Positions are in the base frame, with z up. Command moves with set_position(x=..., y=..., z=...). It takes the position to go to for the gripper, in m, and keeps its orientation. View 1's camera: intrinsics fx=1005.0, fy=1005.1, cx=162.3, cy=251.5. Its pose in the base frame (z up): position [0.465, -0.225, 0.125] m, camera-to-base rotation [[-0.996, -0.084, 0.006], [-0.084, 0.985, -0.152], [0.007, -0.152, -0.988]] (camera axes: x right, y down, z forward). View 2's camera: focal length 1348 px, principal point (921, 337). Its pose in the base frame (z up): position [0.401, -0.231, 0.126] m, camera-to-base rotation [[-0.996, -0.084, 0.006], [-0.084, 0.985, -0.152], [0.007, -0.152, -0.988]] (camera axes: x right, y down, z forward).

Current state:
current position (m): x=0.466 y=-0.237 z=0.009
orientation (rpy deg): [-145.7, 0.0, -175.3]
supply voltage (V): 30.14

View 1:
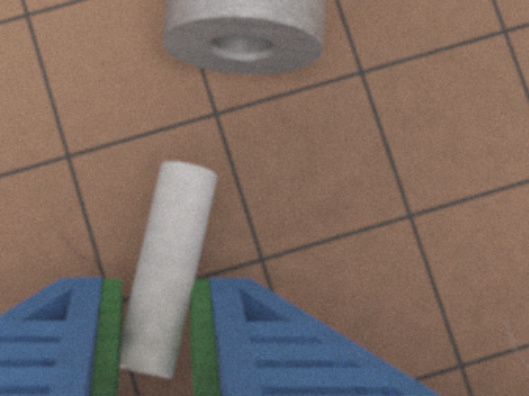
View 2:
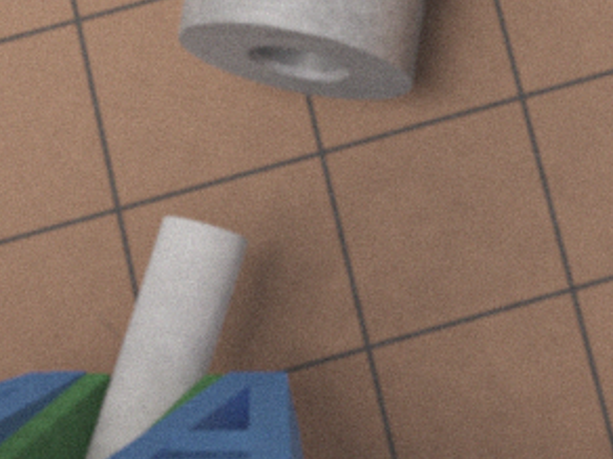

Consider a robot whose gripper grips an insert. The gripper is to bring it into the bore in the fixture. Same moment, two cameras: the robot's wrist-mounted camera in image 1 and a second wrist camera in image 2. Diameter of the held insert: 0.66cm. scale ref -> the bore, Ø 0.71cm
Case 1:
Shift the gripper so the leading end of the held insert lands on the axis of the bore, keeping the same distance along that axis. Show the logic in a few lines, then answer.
Now at x=0.466 y=-0.237 z=0.009
Move by x=-0.005 y=0.000 z=-0.001
x: 0.466 - 0.005 = 0.461
y: -0.237 + 0.000 = -0.237
z: 0.009 - 0.001 = 0.008
Answer: set_position(x=0.461, y=-0.237, z=0.008)
